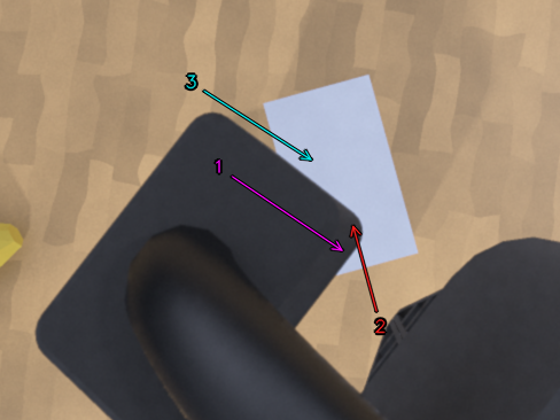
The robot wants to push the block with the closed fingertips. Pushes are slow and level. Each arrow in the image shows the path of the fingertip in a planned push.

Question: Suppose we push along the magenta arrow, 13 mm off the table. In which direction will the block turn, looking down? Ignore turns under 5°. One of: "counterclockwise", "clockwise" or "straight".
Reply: counterclockwise

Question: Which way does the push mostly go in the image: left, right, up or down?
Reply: right

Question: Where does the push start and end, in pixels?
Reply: From [232, 176] to [341, 250]
